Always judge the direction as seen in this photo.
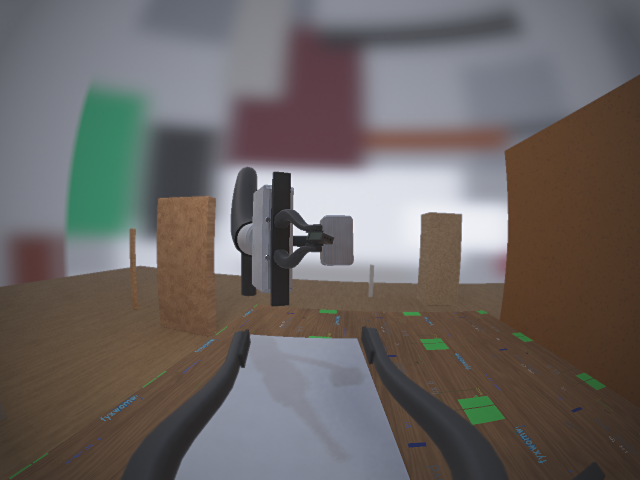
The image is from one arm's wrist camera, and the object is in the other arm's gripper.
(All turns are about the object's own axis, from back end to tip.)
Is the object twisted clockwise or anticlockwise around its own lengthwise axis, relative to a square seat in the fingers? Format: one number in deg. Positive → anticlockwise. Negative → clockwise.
-19
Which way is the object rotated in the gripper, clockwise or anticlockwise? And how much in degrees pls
clockwise, 19 degrees
